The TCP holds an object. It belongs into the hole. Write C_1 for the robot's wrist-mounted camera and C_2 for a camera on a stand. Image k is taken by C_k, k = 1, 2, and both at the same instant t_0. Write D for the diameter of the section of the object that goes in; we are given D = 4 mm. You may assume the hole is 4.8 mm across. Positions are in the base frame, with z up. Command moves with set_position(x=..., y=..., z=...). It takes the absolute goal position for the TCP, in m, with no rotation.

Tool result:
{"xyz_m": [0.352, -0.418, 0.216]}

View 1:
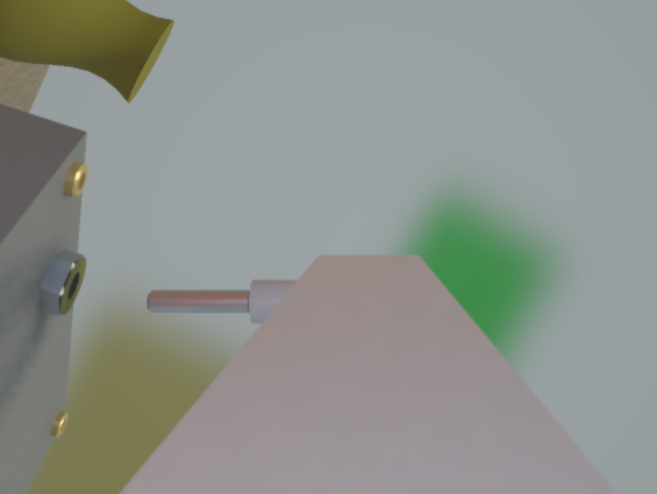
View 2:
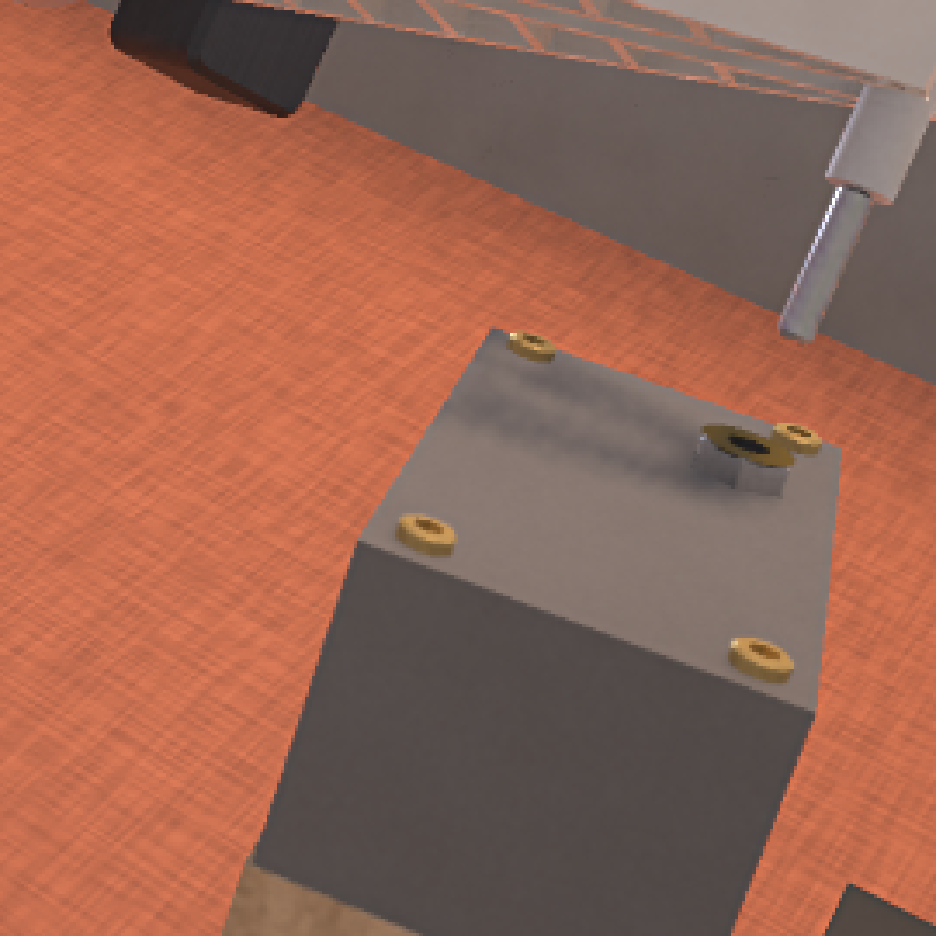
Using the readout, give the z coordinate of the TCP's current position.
0.216 m
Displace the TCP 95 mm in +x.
set_position(x=0.447, y=-0.418, z=0.216)
